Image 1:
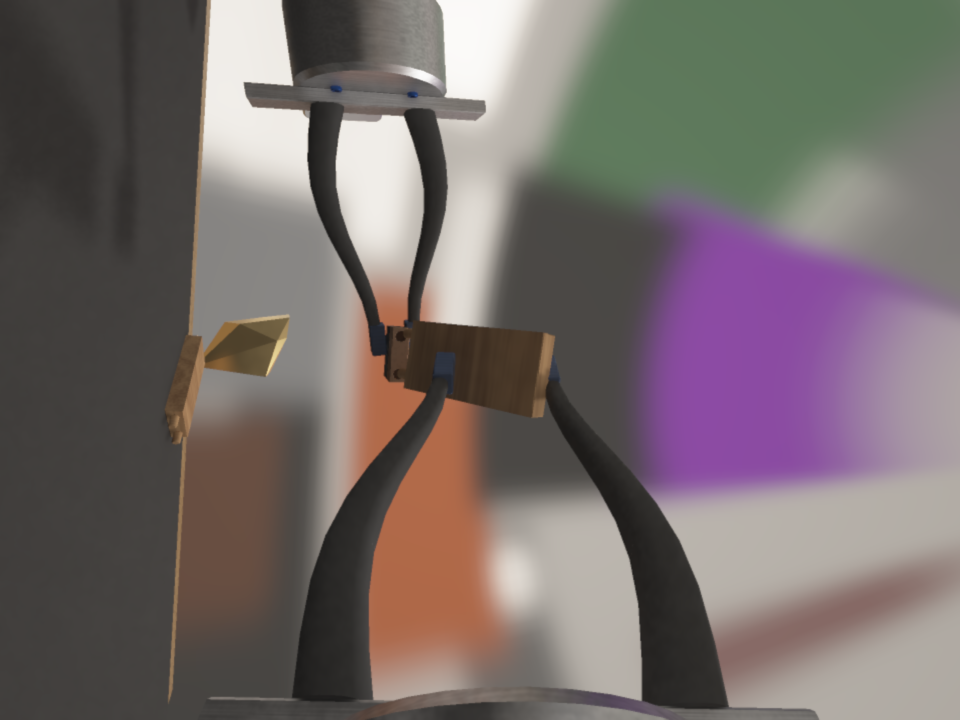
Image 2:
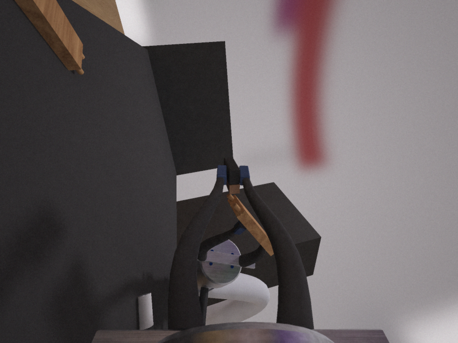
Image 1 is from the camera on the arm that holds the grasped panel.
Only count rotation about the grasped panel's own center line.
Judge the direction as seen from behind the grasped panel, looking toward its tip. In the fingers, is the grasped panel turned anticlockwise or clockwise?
clockwise

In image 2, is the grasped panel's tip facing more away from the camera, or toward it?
toward

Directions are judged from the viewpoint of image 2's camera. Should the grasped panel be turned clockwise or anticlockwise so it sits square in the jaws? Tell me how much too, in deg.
clockwise, 12 deg

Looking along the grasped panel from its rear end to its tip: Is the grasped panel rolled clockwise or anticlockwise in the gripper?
clockwise

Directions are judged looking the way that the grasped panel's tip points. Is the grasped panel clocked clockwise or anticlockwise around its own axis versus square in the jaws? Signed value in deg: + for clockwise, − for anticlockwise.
12
